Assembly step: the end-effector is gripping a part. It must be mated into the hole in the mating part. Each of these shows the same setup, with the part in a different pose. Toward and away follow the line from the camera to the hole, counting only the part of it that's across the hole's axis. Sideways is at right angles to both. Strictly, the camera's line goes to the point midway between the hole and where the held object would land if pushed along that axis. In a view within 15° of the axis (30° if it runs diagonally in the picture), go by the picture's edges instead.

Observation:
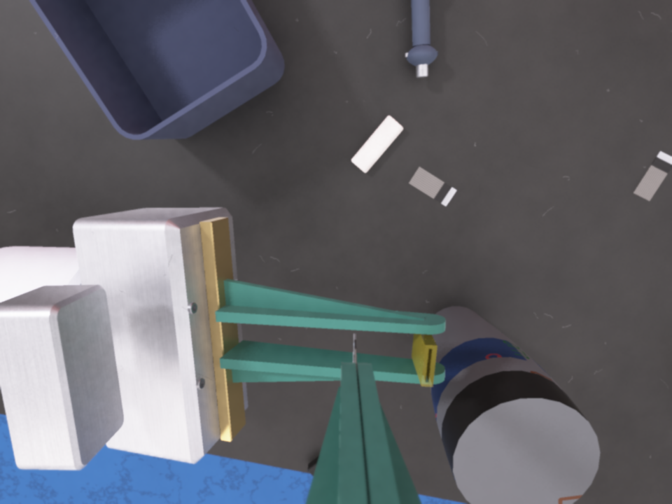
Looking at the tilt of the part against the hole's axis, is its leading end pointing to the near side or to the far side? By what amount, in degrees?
2° to the near side
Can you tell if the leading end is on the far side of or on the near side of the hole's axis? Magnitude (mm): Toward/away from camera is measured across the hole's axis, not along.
24 mm to the near side
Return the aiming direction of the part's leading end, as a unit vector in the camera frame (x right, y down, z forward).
[0.02, -0.26, 0.97]

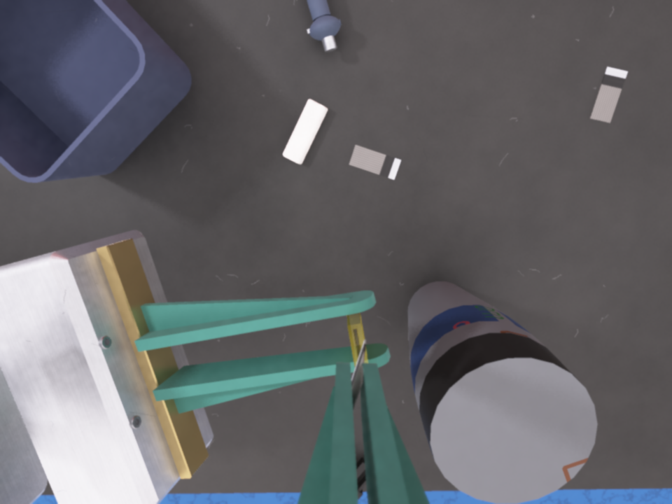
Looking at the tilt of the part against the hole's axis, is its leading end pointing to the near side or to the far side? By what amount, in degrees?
3° to the far side
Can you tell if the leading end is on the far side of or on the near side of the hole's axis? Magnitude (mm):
0 mm
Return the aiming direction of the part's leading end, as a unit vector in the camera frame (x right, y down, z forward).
[0.09, -0.15, 0.98]

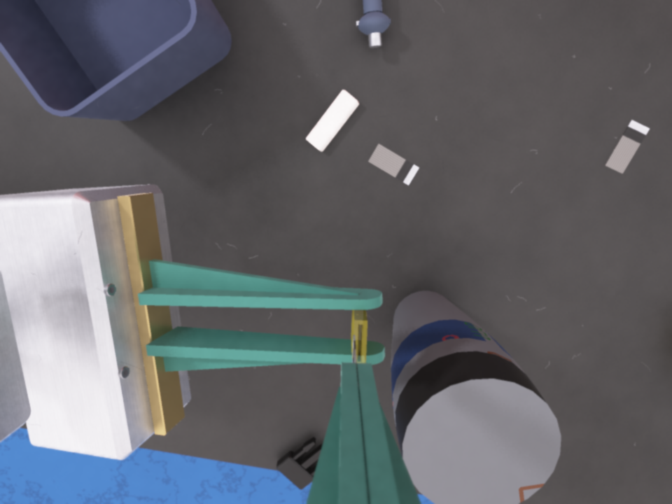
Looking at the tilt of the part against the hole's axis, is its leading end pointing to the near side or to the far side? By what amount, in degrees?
0°
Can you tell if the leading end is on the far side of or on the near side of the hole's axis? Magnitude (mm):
2 mm to the near side
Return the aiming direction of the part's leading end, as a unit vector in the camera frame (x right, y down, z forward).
[0.01, -0.22, 0.97]

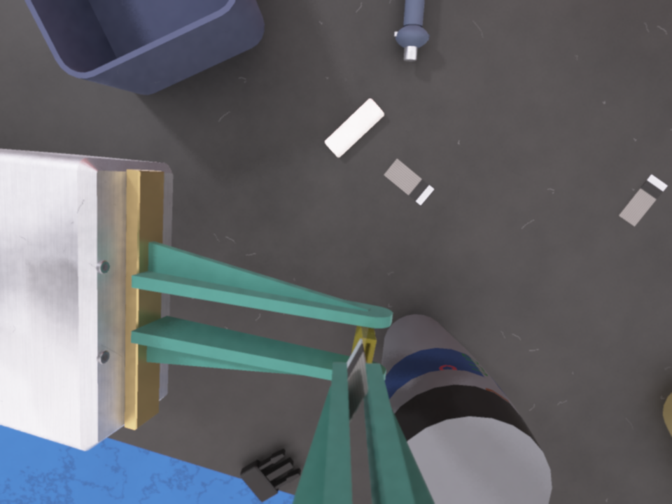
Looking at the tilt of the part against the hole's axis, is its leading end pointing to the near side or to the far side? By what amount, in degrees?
0°
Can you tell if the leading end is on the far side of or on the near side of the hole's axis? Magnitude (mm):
4 mm to the near side
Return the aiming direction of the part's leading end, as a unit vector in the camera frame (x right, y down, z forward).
[-0.01, -0.19, 0.98]

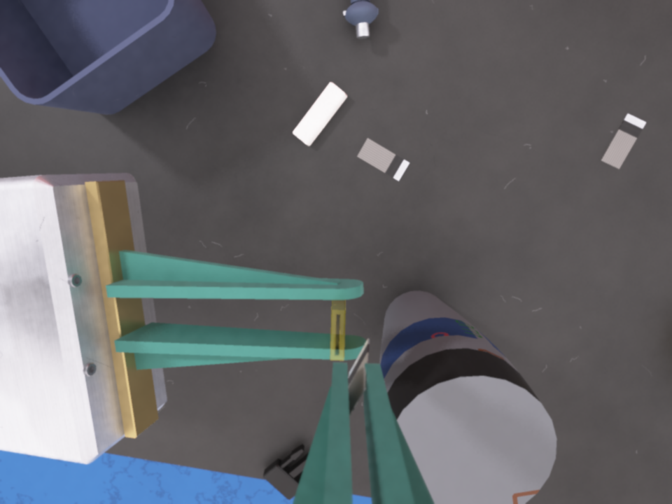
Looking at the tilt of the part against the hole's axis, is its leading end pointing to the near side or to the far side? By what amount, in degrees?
0°
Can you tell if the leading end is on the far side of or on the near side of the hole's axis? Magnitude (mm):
6 mm to the far side
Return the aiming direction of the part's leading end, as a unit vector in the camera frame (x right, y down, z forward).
[0.10, -0.20, 0.98]

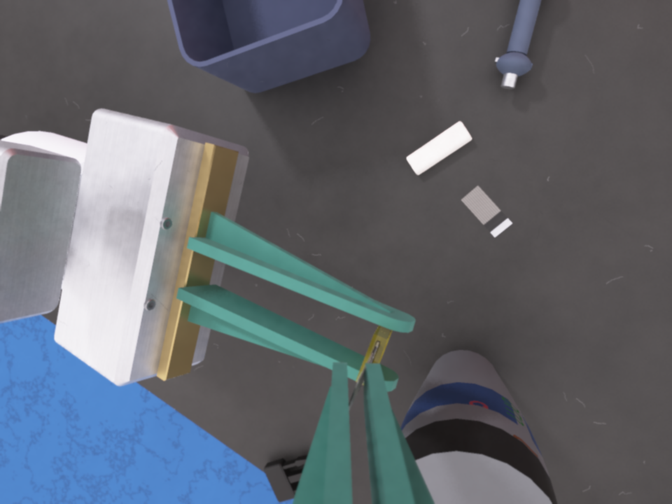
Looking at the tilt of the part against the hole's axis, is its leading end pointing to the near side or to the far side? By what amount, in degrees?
0°
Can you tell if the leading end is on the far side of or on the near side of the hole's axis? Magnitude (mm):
0 mm
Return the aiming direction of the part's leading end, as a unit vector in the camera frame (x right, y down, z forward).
[0.25, -0.11, 0.96]

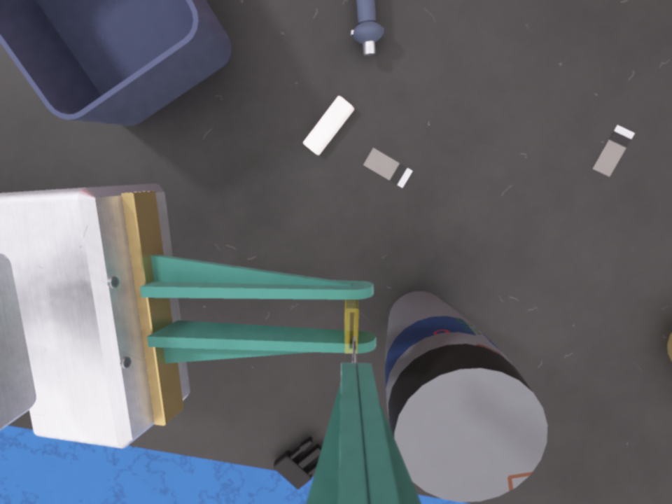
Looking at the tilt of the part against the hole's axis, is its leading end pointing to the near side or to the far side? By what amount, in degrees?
0°
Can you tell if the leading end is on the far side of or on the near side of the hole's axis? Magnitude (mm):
0 mm
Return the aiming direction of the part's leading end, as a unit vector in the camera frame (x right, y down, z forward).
[0.01, -0.20, 0.98]

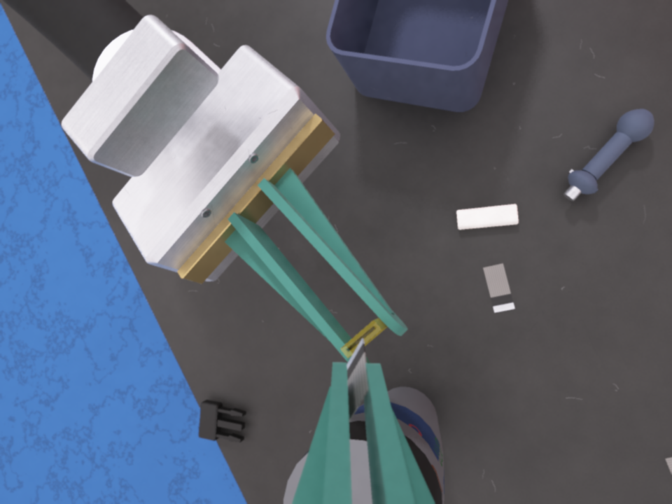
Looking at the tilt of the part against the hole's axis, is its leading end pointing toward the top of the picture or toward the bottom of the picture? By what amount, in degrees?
15° up
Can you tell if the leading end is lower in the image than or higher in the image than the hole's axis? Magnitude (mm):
2 mm lower
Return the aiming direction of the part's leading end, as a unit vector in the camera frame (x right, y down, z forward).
[0.01, -0.20, 0.98]
